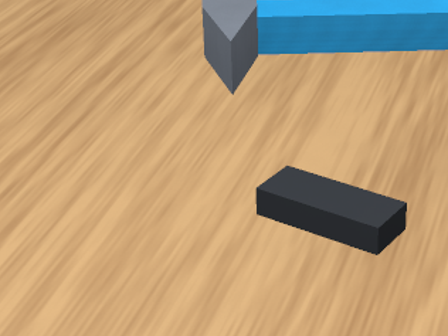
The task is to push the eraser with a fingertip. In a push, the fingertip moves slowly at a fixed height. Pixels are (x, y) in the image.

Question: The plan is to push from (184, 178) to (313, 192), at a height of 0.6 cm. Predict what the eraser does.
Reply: It slides, and turns clockwise by about 15° (seen from above).
